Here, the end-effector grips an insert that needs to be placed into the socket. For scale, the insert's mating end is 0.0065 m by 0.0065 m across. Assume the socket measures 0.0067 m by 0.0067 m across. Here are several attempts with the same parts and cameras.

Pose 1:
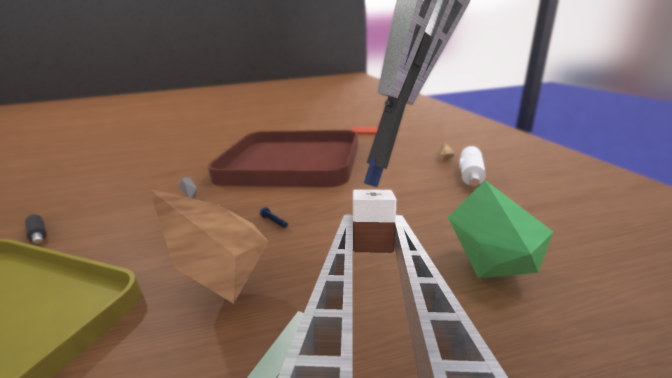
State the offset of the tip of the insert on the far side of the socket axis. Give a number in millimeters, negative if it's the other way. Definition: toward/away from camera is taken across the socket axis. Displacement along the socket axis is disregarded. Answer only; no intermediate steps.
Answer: 2.8
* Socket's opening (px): [373, 194]
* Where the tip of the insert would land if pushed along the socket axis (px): [370, 192]
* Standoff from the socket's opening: 3.4 mm

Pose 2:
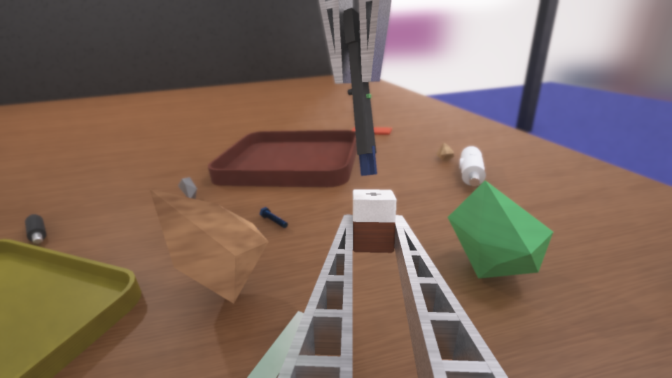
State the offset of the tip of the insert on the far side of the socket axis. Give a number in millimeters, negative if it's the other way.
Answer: -5.1
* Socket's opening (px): [373, 194]
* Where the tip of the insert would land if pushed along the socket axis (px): [368, 196]
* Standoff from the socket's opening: 9.3 mm

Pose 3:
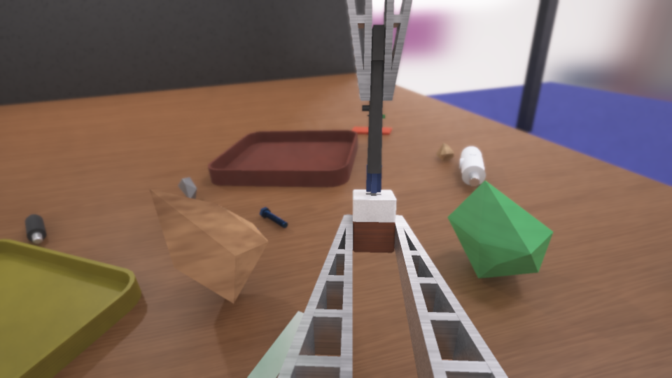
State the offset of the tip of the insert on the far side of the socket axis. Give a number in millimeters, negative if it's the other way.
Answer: 0.0
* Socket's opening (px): [373, 194]
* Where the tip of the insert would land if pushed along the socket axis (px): [373, 194]
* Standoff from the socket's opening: 1.1 mm

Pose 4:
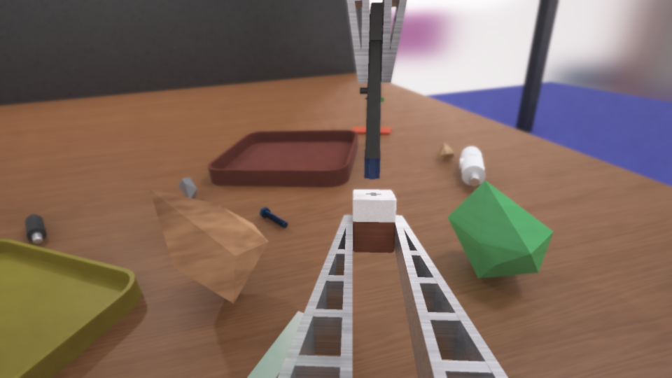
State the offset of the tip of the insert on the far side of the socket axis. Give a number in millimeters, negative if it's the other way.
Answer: -3.5
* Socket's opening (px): [373, 194]
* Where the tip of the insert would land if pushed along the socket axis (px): [371, 195]
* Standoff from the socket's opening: 7.8 mm

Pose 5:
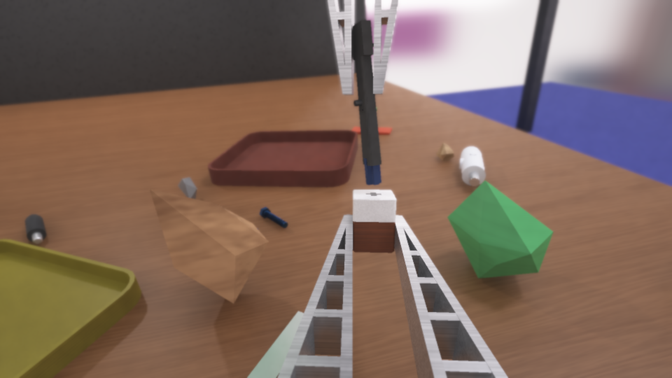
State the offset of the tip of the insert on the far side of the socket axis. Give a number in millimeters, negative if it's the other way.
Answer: 3.8
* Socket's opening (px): [373, 194]
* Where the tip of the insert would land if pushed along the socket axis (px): [373, 192]
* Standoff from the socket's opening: 3.9 mm

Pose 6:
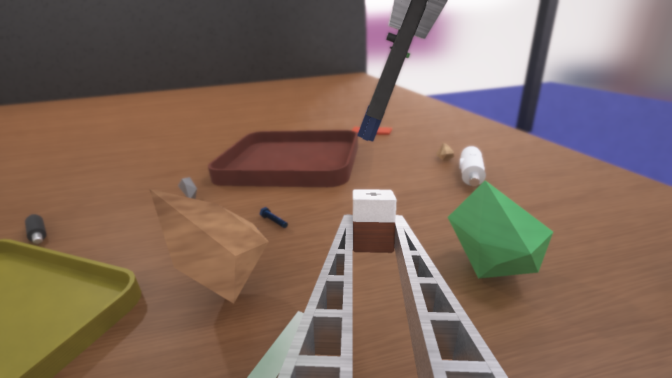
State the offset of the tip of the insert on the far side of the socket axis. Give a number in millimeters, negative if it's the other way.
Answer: -14.9
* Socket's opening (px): [373, 194]
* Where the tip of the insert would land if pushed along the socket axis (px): [363, 202]
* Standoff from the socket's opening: 25.2 mm

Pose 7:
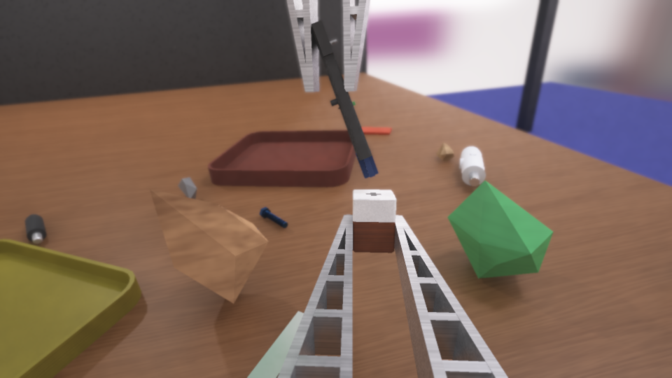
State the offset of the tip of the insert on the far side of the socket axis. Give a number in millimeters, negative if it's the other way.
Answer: 4.2
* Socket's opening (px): [373, 194]
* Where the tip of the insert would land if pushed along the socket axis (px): [371, 191]
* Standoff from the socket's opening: 7.4 mm

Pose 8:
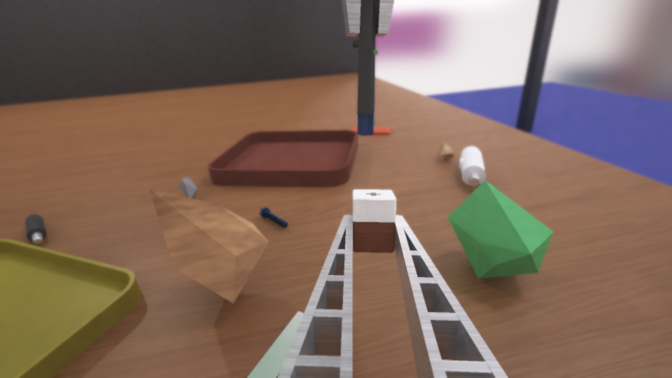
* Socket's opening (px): [373, 194]
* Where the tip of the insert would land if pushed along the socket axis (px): [364, 193]
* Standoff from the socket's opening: 25.8 mm
